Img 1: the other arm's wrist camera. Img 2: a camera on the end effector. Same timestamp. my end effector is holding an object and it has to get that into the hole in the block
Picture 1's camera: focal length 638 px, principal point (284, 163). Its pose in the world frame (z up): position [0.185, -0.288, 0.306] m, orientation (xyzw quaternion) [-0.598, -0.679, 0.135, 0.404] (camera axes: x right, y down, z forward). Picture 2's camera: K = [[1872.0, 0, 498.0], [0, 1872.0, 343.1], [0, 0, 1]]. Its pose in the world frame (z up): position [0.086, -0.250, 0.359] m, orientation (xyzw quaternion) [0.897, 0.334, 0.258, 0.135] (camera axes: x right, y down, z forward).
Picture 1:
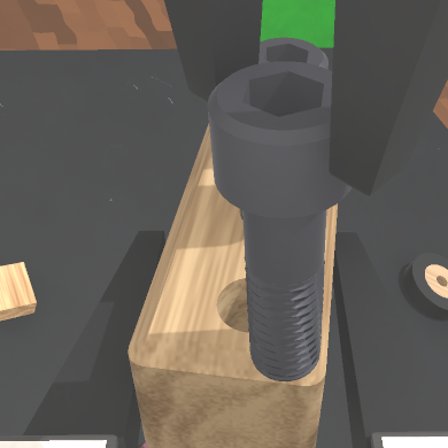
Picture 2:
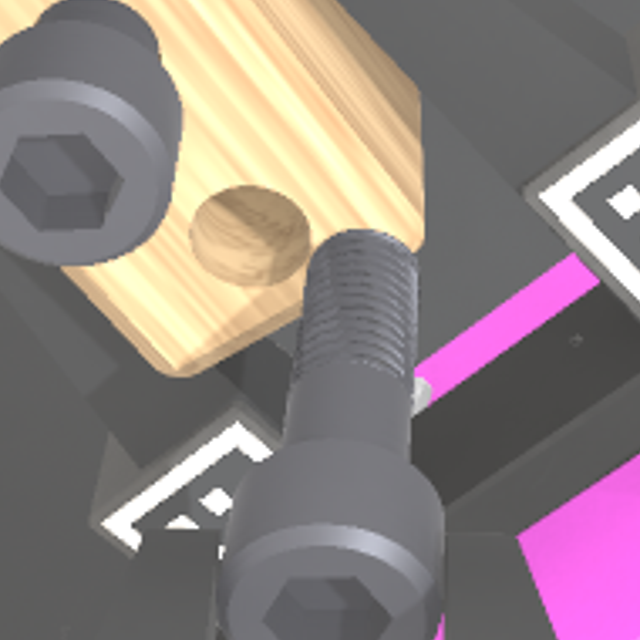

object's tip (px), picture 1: (285, 352)
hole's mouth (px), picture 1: (251, 303)
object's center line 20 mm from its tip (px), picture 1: (284, 219)
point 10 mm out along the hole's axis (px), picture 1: (251, 246)
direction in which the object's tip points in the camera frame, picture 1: [0.00, 0.80, 0.60]
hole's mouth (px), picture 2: (250, 237)
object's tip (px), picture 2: (364, 273)
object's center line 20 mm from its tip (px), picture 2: (344, 459)
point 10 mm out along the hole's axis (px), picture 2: (242, 323)
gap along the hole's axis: 0.0 cm
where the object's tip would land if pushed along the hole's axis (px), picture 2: (364, 270)
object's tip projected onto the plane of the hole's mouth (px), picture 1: (285, 354)
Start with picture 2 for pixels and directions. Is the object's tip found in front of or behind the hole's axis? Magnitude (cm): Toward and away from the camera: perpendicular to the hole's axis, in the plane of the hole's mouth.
behind, 0.2 cm
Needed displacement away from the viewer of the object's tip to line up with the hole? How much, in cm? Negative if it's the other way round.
-0.2
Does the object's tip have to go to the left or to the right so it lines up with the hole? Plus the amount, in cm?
left, 0.8 cm
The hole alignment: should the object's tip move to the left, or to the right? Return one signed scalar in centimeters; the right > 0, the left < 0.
-0.8
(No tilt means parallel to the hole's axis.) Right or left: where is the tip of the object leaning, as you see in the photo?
right
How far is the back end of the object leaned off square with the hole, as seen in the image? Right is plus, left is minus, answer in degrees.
-3°
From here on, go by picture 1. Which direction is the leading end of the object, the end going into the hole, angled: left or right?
right
